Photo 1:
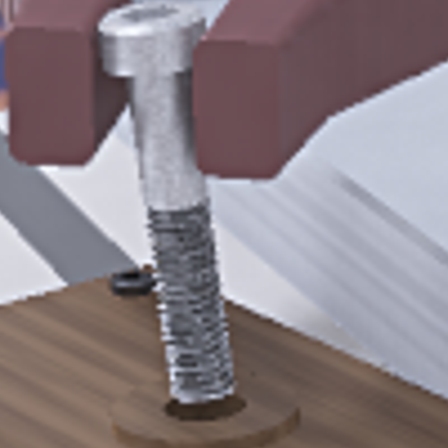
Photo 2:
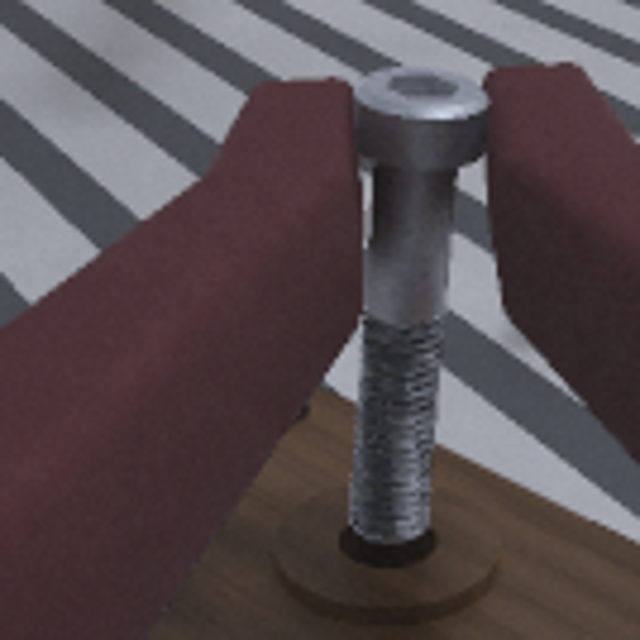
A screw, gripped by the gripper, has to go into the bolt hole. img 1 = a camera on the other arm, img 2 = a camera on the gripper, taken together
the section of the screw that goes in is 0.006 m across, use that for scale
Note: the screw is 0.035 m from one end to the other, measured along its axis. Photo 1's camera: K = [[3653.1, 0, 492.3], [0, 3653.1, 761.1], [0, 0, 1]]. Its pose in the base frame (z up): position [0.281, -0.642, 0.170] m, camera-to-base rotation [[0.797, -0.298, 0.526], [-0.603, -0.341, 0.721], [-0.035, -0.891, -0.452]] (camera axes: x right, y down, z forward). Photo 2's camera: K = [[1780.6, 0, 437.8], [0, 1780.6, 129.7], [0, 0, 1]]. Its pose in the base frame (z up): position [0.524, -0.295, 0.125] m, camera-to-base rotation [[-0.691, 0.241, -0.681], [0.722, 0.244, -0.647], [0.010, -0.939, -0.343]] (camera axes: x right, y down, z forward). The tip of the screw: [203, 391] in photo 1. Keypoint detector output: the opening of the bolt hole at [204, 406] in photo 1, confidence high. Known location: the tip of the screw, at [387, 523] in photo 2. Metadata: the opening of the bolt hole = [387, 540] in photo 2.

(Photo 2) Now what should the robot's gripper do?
Swing the screw's back end 3.8° left, pivoting on its tip. Then guide it straight in.
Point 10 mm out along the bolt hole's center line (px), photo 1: [196, 301]
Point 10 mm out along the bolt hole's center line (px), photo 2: [387, 422]
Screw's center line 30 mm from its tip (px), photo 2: [417, 150]
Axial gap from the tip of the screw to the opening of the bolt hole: 1 mm
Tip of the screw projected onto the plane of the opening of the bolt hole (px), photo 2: [387, 540]
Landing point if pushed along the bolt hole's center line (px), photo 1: [204, 406]
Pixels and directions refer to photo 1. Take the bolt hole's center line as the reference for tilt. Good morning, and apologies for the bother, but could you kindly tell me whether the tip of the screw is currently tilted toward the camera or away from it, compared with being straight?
Toward
